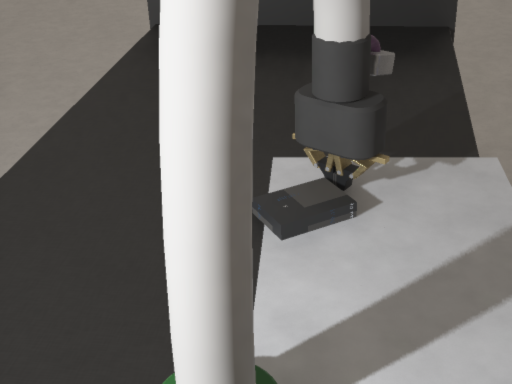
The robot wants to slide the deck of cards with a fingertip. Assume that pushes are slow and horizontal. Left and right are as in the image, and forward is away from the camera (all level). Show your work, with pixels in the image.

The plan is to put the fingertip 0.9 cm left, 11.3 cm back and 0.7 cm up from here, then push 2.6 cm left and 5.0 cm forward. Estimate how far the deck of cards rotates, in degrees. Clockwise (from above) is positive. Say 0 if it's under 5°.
Center of mass: (303, 207)
Path: (341, 235) to (310, 209)
Looking along the push, its line passes 0.1 cm right of the center of mass.
That leaves almost no lever to turn it.
Answer: 0
